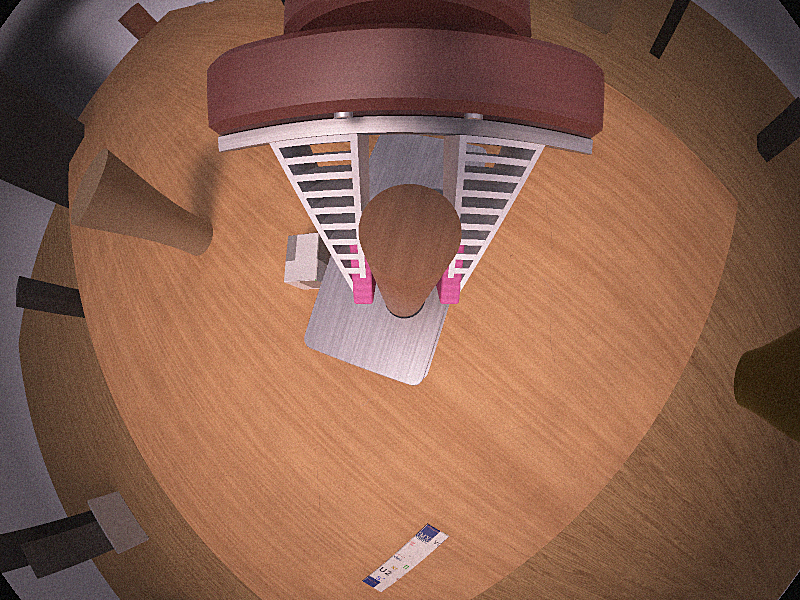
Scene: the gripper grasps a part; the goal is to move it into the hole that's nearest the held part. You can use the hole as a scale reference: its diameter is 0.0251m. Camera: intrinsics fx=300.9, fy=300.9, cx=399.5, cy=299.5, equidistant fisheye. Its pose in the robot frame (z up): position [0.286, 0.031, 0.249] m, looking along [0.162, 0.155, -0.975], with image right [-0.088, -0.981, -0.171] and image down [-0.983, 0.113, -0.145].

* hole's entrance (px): x=404, y=297
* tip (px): x=403, y=297
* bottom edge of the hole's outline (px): x=404, y=318
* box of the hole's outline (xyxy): [384, 277, 425, 318]
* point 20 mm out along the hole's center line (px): x=398, y=292
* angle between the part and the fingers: 53°
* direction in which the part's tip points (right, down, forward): [0.00, 0.12, 0.99]

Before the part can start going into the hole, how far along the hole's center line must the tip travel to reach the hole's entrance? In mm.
Hard to tell from nearly end-on: probably 0 to 11 mm. A look from the side would settle it.
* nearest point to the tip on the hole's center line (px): x=404, y=297
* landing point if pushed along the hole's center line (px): x=404, y=297

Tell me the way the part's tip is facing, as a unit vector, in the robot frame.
[0.04, 0.17, -0.99]

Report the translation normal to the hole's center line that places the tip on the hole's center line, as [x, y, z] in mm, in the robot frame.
[0.0, -0.1, 0.0]

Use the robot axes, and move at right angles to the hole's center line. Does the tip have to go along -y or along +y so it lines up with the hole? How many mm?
-y, 0.1 mm

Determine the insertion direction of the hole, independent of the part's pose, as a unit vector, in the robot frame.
[0.00, 0.00, -1.00]

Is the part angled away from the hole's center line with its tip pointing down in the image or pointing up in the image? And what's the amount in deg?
up, 1°
